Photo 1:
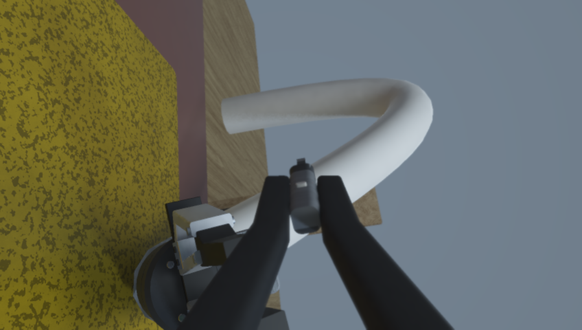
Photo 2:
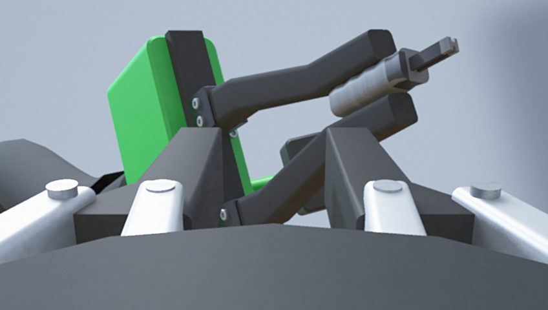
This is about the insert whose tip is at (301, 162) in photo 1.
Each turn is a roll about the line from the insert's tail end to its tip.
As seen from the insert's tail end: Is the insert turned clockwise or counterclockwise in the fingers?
counterclockwise
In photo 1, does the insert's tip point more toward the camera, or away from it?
away
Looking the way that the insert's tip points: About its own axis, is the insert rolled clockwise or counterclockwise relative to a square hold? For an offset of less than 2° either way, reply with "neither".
counterclockwise
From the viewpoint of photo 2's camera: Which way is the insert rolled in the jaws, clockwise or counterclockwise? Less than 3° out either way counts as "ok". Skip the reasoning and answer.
clockwise
